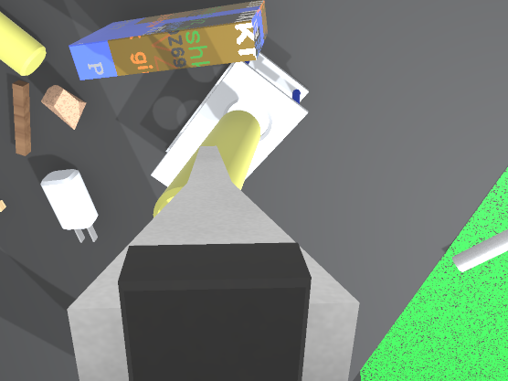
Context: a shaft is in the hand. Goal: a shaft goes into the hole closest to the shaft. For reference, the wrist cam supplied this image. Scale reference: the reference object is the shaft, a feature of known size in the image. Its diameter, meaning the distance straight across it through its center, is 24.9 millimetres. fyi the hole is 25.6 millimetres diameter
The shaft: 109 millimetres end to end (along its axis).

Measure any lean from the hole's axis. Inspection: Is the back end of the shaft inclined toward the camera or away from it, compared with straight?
The back end is inclined 9° toward the camera.

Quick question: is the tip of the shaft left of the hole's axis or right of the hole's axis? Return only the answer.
left

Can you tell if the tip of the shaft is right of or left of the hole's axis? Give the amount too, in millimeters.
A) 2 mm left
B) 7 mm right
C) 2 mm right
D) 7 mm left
A

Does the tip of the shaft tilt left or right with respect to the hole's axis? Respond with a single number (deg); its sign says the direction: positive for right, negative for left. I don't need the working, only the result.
3

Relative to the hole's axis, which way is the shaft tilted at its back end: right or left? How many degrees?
left, 3°

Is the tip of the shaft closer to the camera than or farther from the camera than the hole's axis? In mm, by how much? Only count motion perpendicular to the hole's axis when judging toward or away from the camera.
farther, 1 mm
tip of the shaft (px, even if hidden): [239, 130]
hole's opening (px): [247, 121]
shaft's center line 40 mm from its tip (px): [226, 154]
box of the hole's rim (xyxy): [225, 101, 268, 140]
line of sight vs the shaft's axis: 18°
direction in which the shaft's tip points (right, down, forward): [0.20, -0.37, 0.91]
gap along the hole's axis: 13 mm
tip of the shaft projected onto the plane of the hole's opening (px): [242, 121]
